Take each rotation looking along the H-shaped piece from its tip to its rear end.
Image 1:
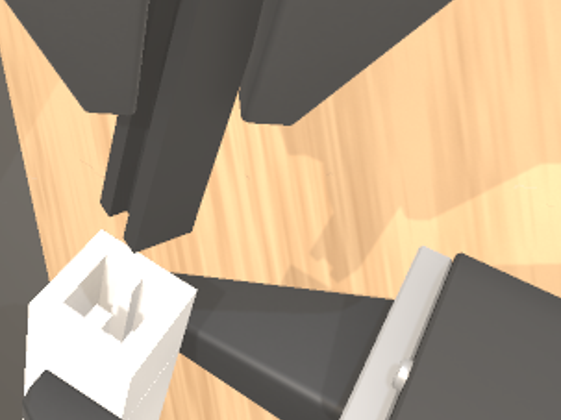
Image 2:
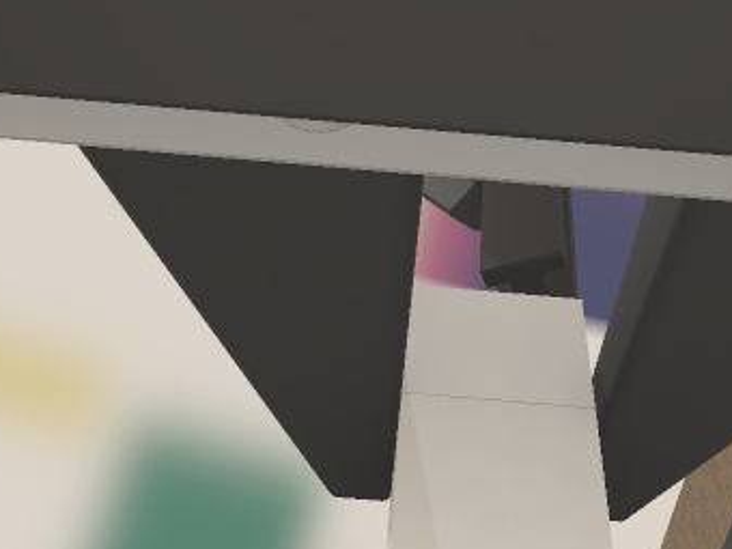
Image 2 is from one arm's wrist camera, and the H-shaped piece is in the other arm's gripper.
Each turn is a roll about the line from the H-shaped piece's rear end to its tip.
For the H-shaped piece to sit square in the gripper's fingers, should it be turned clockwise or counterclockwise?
counterclockwise

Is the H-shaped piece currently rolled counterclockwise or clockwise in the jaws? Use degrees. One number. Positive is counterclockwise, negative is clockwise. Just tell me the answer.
-31
